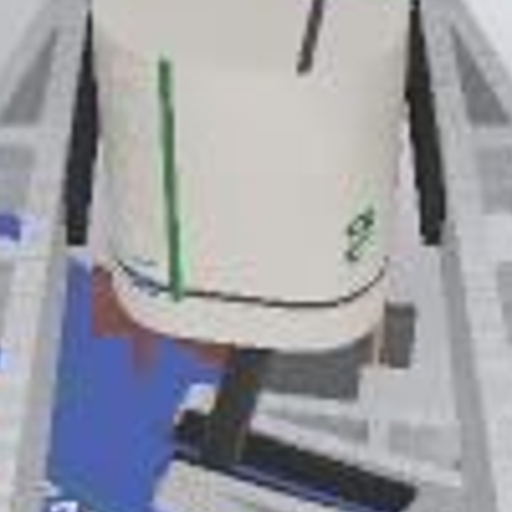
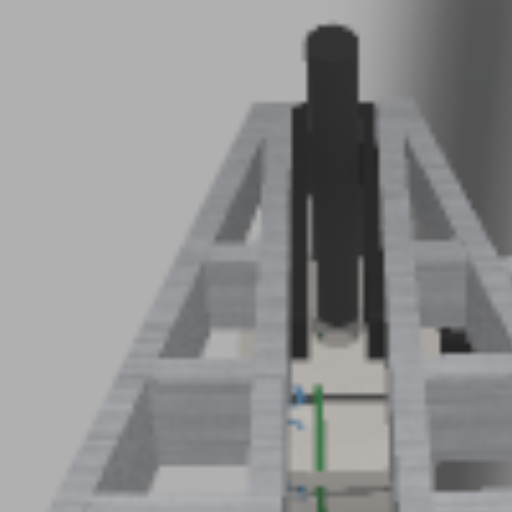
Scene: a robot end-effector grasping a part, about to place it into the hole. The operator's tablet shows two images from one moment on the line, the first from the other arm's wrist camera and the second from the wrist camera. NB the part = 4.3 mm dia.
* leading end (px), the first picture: (253, 339)
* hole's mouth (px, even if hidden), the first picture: (222, 272)
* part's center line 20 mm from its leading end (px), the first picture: (221, 451)
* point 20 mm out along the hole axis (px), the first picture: (225, 402)
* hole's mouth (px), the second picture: (337, 322)
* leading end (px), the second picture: (338, 309)
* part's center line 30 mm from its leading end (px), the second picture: (333, 94)
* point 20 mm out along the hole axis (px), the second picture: (335, 229)
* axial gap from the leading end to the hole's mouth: 9 mm
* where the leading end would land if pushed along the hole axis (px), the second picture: (338, 347)
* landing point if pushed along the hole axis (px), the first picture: (253, 277)
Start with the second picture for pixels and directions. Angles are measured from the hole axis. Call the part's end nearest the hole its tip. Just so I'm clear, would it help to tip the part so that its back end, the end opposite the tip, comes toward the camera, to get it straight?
Yes
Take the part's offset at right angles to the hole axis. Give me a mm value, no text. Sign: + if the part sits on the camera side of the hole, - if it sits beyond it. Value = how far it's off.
3
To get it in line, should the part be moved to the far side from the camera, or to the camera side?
To the far side from the camera, 3 mm.
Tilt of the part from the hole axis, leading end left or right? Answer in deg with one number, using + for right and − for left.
+0.2
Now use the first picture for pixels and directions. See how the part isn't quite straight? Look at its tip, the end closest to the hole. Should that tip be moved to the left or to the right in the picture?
Left
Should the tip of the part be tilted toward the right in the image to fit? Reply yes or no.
no
